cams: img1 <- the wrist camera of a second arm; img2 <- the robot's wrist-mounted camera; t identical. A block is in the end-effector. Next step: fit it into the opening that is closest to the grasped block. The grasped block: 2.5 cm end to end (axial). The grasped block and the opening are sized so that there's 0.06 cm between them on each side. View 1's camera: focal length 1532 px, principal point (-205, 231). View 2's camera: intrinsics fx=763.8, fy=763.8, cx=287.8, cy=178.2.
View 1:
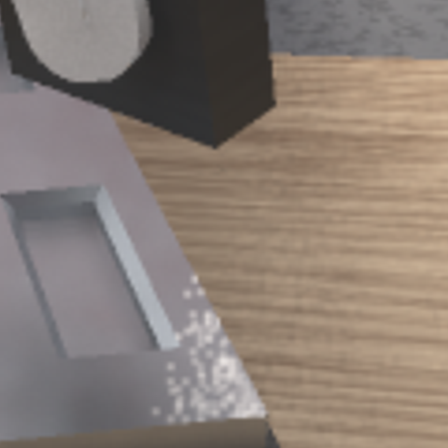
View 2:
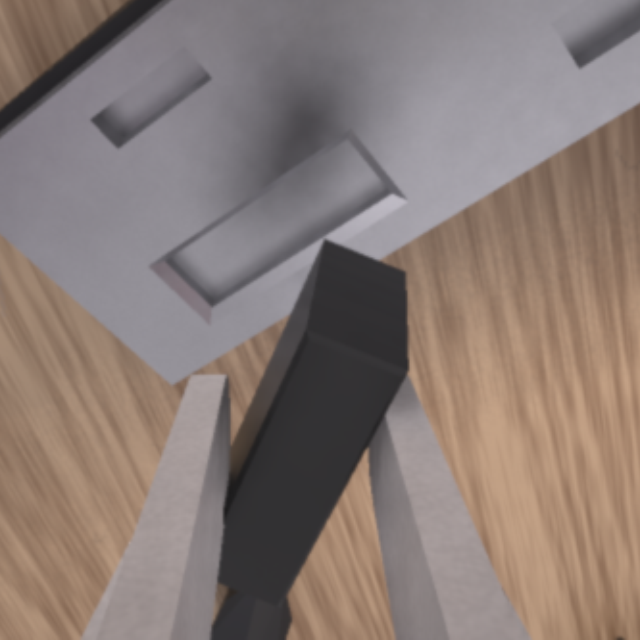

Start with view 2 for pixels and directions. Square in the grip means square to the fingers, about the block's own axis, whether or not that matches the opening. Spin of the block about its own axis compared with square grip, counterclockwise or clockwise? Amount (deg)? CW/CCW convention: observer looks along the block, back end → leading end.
clockwise, 21.0 degrees
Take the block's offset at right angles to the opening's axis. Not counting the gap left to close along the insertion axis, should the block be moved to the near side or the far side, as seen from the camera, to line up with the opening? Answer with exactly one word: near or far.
near
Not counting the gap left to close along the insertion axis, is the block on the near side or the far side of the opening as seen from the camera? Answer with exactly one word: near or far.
far
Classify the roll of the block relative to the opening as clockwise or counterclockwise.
counterclockwise
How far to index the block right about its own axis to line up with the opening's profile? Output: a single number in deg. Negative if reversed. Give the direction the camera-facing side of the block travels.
32.0
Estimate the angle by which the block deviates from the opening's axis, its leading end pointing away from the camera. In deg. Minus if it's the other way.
8.4
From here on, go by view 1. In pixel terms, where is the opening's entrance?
(83, 264)
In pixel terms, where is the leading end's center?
(136, 92)
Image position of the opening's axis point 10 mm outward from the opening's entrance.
(85, 210)
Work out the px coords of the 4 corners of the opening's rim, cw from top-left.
(13, 198), (94, 191), (163, 340), (69, 349)
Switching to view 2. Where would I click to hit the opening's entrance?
(275, 234)
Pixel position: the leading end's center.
(312, 363)
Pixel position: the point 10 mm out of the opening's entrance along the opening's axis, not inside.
(274, 267)
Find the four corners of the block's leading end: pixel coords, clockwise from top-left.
(327, 242), (399, 271), (299, 470), (236, 444)
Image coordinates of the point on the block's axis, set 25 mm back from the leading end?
(291, 482)
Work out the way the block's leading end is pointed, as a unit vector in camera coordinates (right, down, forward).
[0.13, -0.35, 0.93]
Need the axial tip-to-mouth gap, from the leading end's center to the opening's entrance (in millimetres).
28 mm
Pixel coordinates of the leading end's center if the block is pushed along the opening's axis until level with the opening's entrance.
(308, 255)
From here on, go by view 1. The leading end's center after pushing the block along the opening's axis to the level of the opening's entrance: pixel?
(126, 252)
